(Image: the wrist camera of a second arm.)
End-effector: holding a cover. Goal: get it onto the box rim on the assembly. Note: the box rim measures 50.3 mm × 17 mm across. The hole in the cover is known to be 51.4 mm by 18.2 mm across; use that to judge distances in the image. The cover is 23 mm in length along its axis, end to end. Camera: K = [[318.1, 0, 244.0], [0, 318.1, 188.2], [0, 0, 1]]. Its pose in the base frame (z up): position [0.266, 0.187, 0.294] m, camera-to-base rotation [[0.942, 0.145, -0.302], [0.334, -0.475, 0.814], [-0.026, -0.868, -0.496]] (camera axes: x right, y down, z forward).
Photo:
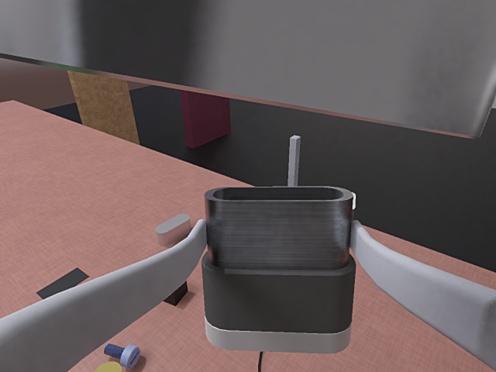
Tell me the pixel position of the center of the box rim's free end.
(277, 193)
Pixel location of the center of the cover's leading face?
(277, 103)
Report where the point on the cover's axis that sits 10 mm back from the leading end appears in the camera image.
(295, 8)
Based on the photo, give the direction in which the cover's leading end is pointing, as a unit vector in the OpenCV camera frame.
[-0.17, 0.94, 0.29]
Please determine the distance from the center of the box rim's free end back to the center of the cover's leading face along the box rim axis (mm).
31.2 mm
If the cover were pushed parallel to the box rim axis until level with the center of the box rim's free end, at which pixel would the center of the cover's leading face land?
(276, 328)
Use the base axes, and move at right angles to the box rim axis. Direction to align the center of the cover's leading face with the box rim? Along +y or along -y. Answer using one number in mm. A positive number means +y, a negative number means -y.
+62.5
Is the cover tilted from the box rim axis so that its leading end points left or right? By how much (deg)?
Left, 11.4°
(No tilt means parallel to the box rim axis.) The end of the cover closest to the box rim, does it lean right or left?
It leans left.
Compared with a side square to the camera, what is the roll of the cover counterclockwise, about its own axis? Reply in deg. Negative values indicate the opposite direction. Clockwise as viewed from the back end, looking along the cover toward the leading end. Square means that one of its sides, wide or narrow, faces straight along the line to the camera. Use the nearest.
+28.6
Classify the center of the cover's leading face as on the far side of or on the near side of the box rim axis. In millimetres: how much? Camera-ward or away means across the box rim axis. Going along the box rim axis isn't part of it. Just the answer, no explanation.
Near side, 66.3 mm
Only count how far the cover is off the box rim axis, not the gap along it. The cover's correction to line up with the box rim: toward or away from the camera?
Away
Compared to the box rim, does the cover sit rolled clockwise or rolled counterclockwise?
Counterclockwise
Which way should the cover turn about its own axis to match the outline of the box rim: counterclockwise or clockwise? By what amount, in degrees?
Clockwise, 27.4°
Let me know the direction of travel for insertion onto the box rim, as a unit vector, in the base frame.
[0.08, -0.22, -0.97]
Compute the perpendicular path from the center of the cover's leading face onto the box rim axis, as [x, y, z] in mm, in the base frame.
[-15.7, 62.5, -15.6]
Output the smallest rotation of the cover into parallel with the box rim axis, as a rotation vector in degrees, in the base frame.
[3, -11, 3]
